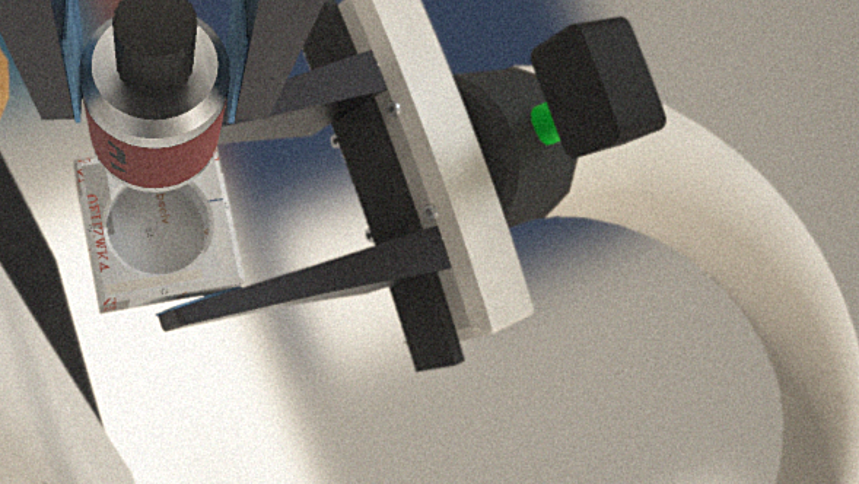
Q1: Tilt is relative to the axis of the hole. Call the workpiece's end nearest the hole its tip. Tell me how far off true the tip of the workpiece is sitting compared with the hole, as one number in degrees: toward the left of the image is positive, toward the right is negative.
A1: -5°

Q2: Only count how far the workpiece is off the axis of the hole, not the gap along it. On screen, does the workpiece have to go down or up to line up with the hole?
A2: Down

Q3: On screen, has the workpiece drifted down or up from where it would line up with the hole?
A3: Up

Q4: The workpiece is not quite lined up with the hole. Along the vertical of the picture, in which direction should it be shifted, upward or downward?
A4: Downward

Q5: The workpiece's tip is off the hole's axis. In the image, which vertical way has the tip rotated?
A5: Down

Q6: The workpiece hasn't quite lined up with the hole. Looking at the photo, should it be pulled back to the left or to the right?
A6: It should be pulled back to the right.

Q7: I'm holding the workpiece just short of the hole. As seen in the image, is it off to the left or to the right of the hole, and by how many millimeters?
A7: To the left, 6.2 mm
